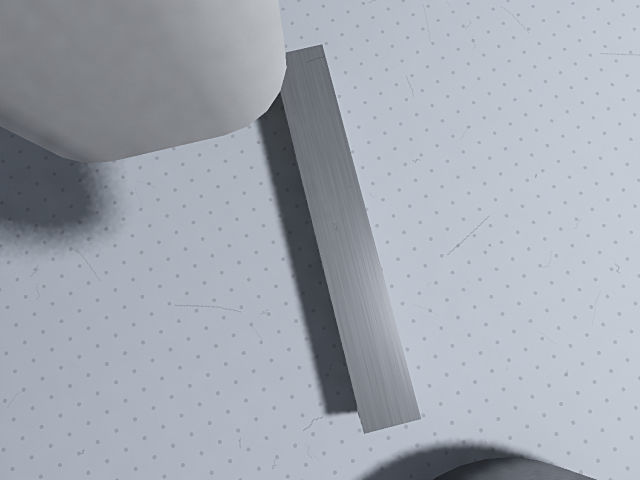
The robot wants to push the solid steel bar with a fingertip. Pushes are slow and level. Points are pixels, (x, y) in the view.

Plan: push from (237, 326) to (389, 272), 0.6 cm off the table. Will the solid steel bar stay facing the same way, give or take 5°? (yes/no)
no
